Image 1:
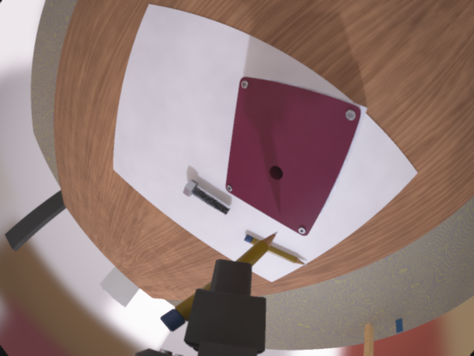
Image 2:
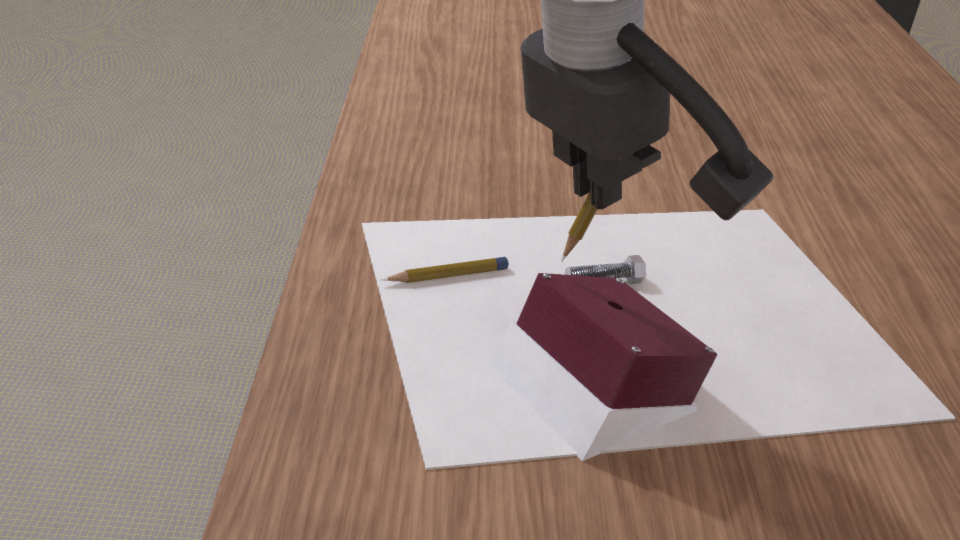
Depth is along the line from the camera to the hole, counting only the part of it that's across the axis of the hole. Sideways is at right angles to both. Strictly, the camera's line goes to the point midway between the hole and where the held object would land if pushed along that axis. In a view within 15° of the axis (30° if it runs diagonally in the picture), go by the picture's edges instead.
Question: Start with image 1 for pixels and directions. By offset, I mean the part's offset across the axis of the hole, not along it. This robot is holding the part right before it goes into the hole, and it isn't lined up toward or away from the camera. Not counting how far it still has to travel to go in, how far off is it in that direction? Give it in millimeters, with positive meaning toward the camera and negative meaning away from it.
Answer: -32.0 mm
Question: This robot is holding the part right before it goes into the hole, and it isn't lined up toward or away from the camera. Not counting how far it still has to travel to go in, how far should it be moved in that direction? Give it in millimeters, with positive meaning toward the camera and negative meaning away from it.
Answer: +32.0 mm
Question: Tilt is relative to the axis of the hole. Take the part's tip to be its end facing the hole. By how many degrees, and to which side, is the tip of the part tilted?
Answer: 4° to the right
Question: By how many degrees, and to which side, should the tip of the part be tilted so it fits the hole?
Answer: 4° to the left
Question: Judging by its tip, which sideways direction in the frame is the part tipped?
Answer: Right
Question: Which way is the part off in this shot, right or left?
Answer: It's off to the right.
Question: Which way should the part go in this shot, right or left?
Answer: It should go left.
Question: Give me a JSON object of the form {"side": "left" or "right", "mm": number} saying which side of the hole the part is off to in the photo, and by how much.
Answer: {"side": "right", "mm": 30.3}
